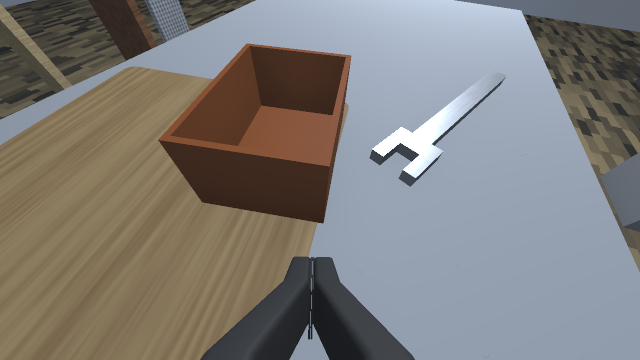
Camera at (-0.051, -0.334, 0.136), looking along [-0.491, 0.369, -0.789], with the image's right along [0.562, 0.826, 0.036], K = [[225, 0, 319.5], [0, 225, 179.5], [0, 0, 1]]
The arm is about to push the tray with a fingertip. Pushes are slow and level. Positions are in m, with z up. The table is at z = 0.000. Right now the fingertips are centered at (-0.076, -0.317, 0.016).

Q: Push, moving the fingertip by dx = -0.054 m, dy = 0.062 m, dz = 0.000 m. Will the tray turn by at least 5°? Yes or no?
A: Yes

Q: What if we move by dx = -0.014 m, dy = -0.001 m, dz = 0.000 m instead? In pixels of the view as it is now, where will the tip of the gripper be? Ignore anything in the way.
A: (295, 256)
